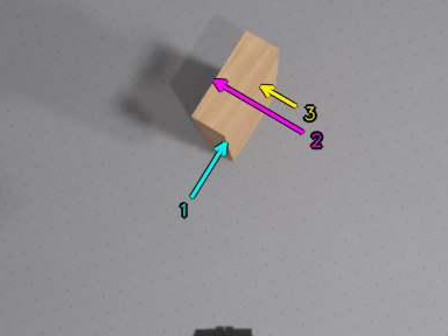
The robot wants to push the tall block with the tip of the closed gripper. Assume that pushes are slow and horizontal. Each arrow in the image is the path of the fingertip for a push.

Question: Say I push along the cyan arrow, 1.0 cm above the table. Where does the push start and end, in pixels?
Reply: From (192, 196) to (225, 143)

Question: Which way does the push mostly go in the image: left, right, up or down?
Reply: up

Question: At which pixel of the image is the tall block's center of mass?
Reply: (239, 104)

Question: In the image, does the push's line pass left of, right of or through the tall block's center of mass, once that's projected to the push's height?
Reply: Through it

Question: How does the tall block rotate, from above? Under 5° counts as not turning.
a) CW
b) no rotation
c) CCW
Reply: b
